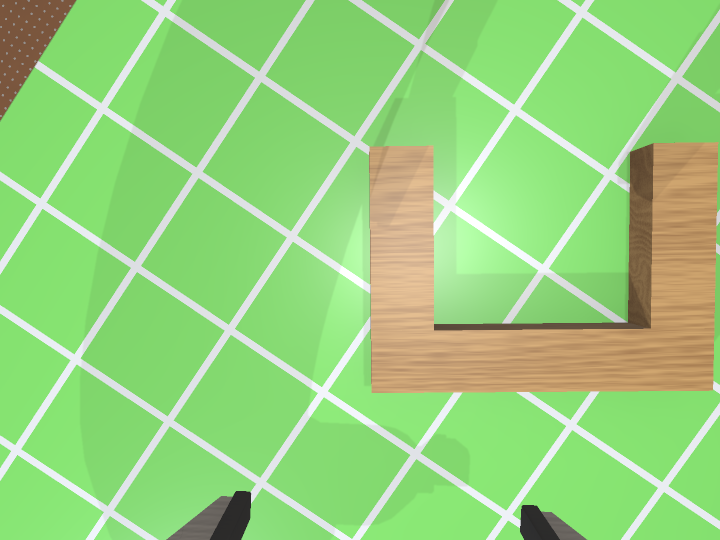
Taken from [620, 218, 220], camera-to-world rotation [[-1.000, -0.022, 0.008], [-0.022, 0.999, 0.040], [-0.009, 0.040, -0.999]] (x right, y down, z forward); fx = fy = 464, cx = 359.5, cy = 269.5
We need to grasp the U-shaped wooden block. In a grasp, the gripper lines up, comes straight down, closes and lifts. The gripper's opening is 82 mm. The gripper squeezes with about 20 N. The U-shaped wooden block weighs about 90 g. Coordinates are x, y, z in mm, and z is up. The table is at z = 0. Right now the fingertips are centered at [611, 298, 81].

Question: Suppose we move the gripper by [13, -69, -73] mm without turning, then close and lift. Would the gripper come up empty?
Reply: No.

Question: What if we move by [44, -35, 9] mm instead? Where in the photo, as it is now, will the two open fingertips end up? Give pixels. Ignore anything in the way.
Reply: [89, 396] and [377, 410]

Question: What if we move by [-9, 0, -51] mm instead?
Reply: [302, 438] and [500, 448]

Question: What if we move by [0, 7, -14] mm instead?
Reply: [261, 503] and [504, 515]

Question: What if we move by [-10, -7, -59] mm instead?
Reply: [307, 415] and [497, 424]
